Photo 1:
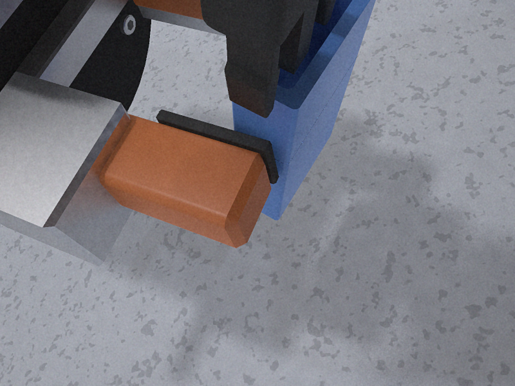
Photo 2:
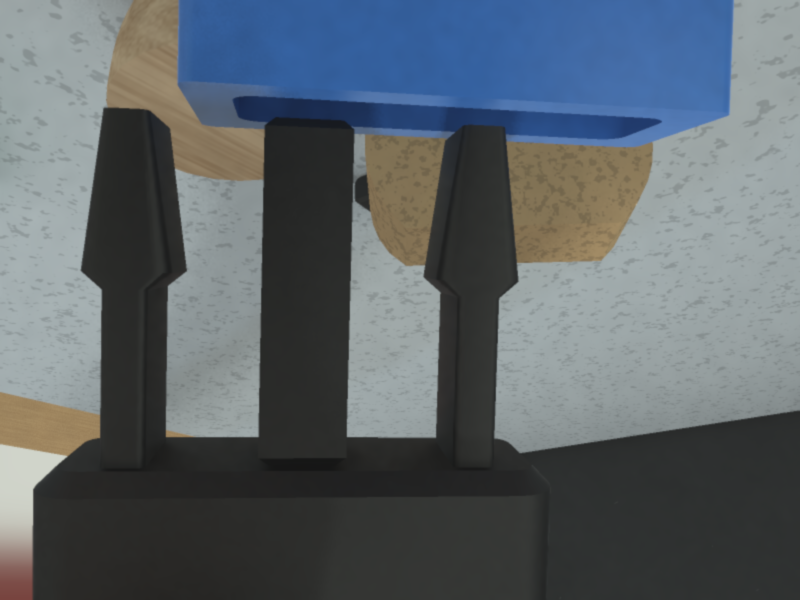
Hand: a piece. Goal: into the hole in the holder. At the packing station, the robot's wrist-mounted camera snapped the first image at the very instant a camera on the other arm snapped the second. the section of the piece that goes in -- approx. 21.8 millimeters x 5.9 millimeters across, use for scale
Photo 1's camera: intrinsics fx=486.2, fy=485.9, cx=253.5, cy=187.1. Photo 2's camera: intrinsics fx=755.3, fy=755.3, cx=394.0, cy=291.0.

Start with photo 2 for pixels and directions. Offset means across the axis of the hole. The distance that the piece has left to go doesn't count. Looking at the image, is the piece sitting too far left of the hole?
Yes
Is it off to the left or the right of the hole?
left
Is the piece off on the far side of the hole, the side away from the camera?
No
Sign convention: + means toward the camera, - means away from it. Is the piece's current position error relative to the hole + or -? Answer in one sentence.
The error is +.
